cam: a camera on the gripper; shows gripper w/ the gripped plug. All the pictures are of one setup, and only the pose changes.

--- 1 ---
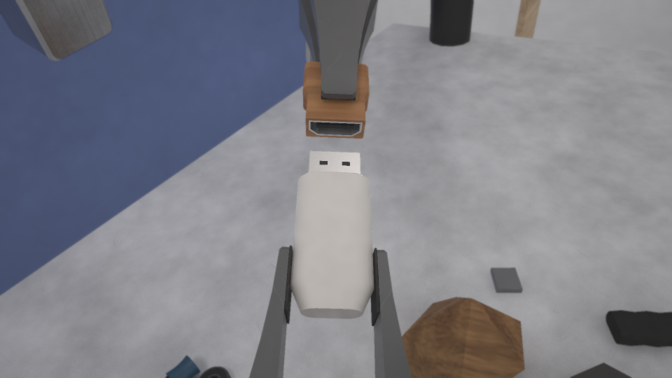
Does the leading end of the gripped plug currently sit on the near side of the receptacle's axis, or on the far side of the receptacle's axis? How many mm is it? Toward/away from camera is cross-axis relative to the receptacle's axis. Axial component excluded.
0.0 mm
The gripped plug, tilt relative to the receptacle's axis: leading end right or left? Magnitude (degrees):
0°
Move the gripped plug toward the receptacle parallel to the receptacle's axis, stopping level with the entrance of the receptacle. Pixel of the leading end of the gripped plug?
[335, 128]

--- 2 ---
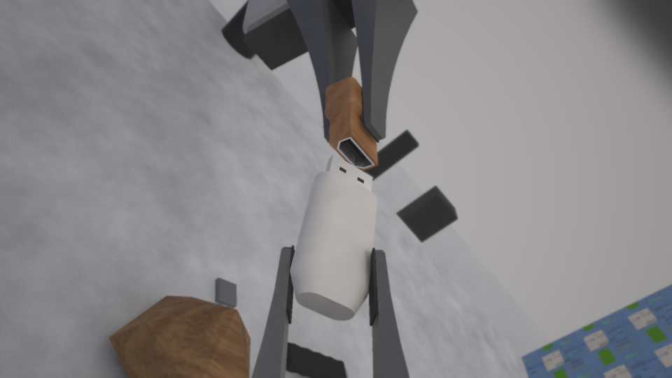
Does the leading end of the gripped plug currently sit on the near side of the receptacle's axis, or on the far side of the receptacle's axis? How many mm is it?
near side, 2.8 mm
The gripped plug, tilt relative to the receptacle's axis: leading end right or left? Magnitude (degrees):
right, 7°
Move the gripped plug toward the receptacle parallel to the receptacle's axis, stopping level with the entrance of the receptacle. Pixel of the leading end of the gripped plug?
[349, 148]

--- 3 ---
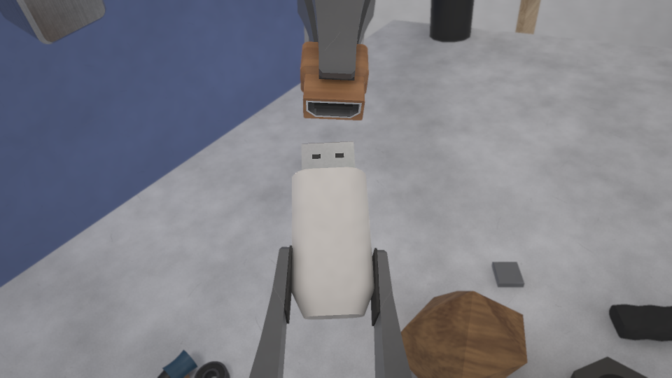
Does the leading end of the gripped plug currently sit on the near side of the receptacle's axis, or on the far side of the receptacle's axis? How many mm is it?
far side, 0.8 mm
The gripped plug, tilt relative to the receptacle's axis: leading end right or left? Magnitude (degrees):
left, 3°
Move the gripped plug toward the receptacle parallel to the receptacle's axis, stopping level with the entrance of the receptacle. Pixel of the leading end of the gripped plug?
[328, 111]

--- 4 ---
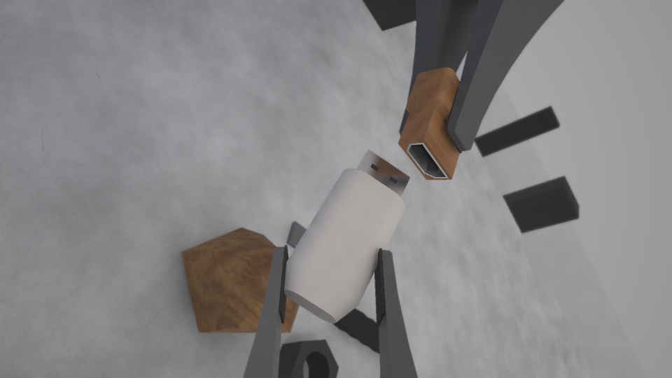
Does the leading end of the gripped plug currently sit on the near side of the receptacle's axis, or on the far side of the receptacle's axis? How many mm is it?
far side, 6.9 mm
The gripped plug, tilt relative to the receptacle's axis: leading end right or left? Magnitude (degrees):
right, 6°
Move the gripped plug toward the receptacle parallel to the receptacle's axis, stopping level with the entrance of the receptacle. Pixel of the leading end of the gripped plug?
[388, 162]
